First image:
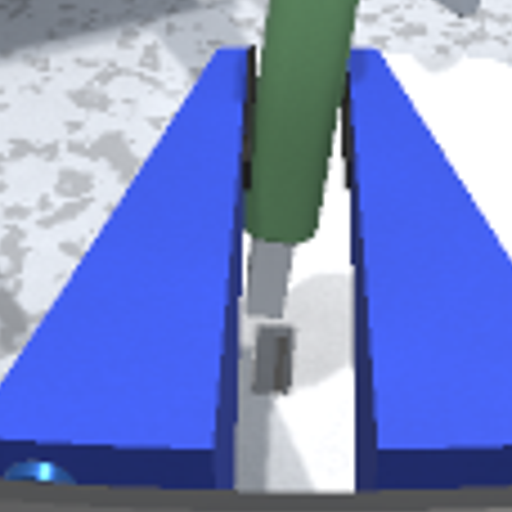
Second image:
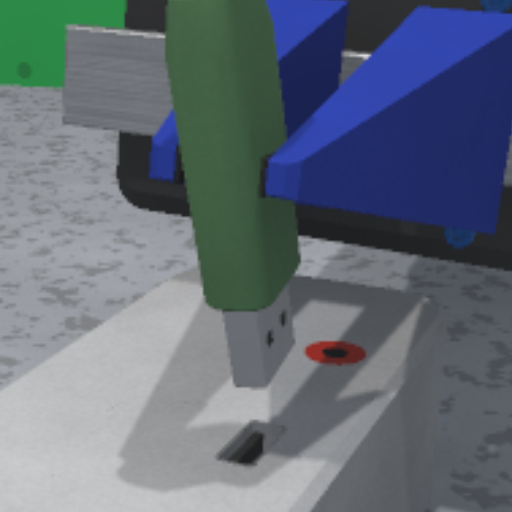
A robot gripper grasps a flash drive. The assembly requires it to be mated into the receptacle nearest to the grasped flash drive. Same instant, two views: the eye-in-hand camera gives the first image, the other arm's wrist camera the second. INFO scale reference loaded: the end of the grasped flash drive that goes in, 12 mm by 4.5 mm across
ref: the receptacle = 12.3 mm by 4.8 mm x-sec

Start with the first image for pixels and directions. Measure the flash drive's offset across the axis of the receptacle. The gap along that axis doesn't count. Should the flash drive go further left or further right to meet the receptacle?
right
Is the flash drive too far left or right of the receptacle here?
left
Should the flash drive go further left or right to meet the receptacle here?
right
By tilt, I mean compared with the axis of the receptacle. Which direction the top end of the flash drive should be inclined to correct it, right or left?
It should be inclined to the left.
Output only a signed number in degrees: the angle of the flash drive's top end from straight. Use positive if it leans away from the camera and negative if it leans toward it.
9
